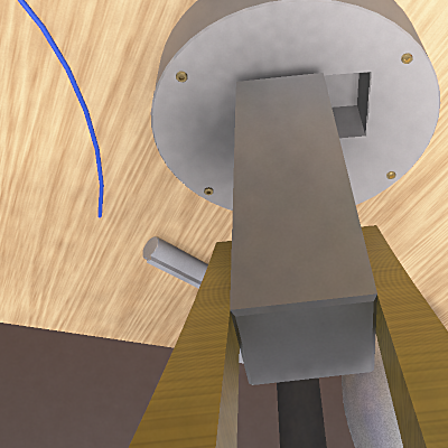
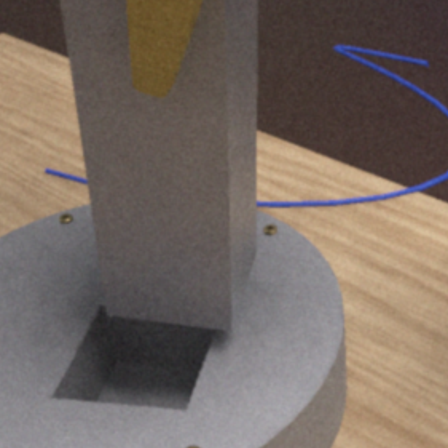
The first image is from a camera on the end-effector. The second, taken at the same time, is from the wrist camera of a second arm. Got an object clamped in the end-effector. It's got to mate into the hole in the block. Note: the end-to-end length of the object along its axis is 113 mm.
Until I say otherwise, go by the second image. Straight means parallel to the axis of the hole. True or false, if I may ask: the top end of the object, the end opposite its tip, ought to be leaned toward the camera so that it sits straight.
False
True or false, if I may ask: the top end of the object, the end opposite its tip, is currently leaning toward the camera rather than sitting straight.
True
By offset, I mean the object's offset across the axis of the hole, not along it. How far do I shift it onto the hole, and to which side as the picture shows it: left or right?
17.5 mm to the left
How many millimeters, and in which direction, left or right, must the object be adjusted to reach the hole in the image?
17.5 mm, left
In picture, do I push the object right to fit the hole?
No
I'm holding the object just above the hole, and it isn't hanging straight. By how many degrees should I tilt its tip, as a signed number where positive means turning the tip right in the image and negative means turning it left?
5°
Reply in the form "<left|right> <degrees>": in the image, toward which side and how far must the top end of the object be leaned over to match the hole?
left 5
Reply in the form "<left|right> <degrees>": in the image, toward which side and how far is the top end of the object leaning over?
right 5
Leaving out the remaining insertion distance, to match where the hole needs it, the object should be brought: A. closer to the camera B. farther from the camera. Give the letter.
A
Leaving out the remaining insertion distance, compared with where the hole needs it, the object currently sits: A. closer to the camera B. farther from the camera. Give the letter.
B
